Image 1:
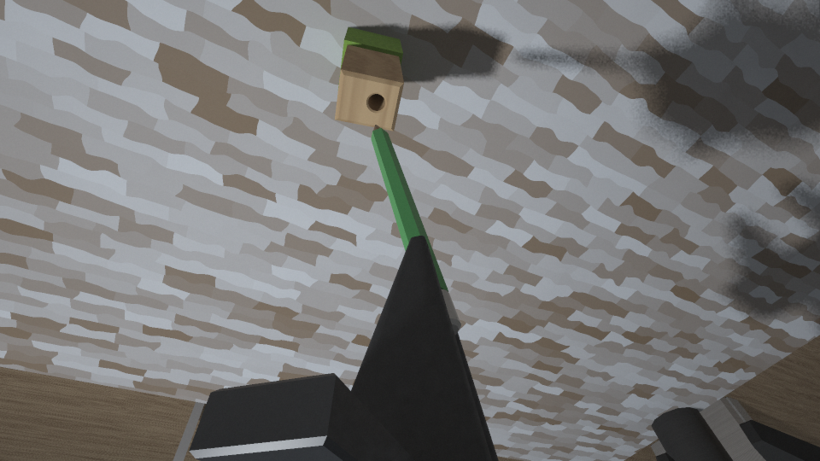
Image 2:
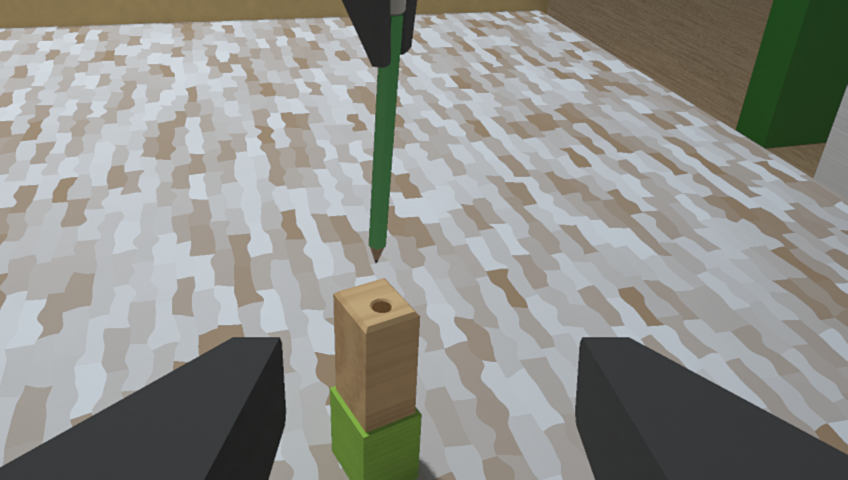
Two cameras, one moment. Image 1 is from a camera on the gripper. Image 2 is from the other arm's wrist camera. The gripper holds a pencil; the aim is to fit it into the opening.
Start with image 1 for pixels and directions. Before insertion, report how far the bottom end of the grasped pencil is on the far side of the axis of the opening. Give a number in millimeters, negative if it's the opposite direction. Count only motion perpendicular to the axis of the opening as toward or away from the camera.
3
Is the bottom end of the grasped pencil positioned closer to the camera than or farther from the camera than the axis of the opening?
farther
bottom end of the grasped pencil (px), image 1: (375, 125)
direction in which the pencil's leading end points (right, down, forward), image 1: [-0.23, -0.63, 0.74]
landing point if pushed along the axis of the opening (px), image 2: (375, 307)
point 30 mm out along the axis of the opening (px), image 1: (376, 125)
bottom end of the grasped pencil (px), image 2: (376, 263)
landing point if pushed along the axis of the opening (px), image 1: (375, 108)
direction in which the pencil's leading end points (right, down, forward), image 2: [-0.09, 0.75, 0.65]
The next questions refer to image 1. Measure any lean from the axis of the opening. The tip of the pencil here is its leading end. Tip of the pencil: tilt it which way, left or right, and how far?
9° to the right
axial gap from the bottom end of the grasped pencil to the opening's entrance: 23 mm
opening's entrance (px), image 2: (381, 305)
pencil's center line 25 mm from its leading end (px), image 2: (379, 215)
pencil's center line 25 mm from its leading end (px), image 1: (384, 151)
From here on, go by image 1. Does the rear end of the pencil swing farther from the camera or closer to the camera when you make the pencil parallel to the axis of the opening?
closer
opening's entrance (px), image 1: (376, 103)
